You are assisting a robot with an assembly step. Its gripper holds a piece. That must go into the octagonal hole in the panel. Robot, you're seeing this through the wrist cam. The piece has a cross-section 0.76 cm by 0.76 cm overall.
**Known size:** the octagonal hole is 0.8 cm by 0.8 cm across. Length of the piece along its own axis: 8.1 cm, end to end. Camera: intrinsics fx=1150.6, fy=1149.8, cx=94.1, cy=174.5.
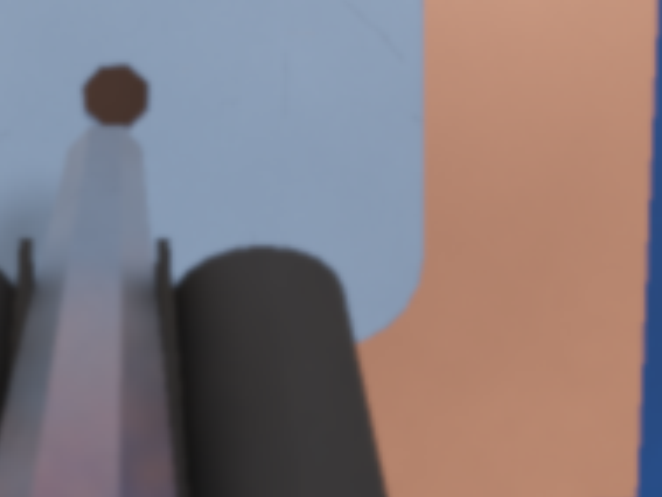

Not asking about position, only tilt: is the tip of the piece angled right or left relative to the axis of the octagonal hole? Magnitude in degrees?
right, 1°

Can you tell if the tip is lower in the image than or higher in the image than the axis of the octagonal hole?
lower

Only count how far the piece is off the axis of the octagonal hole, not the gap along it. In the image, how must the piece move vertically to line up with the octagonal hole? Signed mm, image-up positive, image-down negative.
+3.4 mm

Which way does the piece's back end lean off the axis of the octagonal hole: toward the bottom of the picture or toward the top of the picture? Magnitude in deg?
up, 1°

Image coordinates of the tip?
[105, 162]

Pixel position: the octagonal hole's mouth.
[116, 98]

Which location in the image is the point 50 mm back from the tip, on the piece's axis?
[93, 328]

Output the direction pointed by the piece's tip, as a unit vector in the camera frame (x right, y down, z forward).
[0.02, -0.21, 0.98]

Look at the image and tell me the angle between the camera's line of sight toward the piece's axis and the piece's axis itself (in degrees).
12°

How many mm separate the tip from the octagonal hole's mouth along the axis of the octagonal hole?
Can't tell exactly when looking along the axis: probably 16 to 31 mm. A look from the side would settle it.

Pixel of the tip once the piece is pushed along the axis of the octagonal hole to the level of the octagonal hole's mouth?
[105, 127]

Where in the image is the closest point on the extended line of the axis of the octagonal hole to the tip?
[117, 129]

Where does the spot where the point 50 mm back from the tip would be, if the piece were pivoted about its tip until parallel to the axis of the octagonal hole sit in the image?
[103, 335]

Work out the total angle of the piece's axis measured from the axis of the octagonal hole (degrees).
1°

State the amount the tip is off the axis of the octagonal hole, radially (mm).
3.7 mm
